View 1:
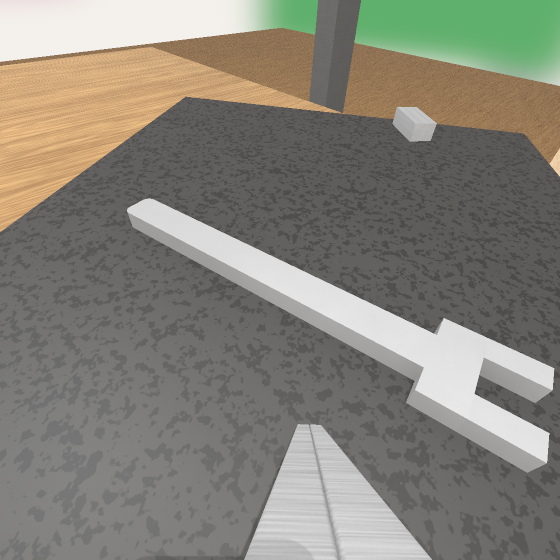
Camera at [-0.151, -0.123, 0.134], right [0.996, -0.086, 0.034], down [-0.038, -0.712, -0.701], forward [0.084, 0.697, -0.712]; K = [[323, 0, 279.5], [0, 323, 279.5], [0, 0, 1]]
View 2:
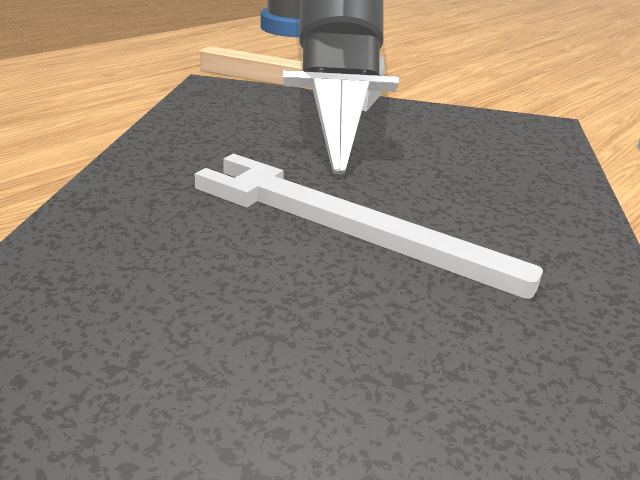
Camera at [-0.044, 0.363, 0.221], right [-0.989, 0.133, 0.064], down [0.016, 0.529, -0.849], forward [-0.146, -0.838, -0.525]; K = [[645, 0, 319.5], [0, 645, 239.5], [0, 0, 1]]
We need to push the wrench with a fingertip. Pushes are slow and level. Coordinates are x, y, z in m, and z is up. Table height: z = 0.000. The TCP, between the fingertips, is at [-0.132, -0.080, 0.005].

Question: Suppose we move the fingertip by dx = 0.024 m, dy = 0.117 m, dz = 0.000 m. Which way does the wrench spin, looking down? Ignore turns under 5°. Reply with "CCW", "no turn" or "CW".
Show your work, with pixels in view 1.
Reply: The push goes from [308, 434] to [318, 241].
In view 1, it goes mostly up.
The center of mass is at [305, 296].
The push's line passes right of the center of mass.
Pushing up, right of the center of mass, turns it counterclockwise.
Answer: CCW
